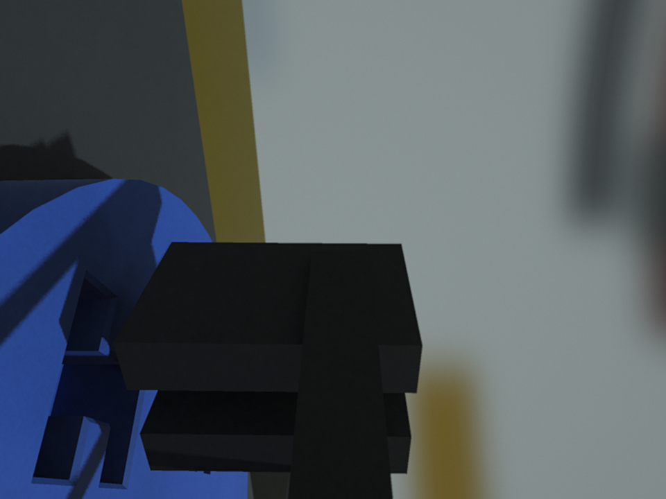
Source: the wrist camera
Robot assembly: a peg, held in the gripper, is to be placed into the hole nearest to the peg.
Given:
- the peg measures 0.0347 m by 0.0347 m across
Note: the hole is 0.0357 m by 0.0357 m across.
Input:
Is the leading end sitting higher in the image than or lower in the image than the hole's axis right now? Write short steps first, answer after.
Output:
Leading end at [161, 349], hole at [108, 388]
Gap along the axis ≈ 9.6 mm
Pushed straight in, it lands at [118, 350]
Its miss has a component of 38.3 px toward the top of the picture
Scale that way ≈ 4.79 px/mm
Offset = 38.3 / 4.79 = 8.0 mm
Answer: Higher
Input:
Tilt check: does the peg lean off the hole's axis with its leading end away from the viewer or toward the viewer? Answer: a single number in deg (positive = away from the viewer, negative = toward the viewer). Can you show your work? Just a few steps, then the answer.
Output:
If it were straight, the peg would be seen about 69° from end-on
It's seen about 71° from end-on
Its tail end leans 71 - 69 = 2° away from the viewer, so its leading end points toward the viewer
Answer: -2
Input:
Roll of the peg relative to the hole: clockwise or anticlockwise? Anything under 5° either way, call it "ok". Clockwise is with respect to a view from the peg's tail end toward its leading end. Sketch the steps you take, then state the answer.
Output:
Across its leading end, its midline runs from [146, 284] to [174, 405]
Matched to the hole, that would run from [133, 324] to [183, 368]
So it's rolled about 32° clockwise
Answer: Clockwise
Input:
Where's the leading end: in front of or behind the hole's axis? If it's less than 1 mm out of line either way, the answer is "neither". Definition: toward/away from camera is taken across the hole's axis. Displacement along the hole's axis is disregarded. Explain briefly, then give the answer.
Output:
Leading end at [161, 349], hole at [108, 388]
Gap along the axis ≈ 9.6 mm
Pushed straight in, it lands at [118, 350]
Its miss has a component of 6.5 px away from the viewer
Scale that way ≈ 2.2 px/mm
Offset = 6.5 / 2.2 = 3.0 mm
Answer: Behind
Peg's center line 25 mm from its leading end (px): [275, 351]
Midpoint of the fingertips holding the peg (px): [339, 323]
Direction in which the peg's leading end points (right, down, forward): [-1.00, -0.01, 0.01]
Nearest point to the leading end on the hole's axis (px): [153, 388]
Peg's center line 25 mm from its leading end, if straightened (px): [275, 349]
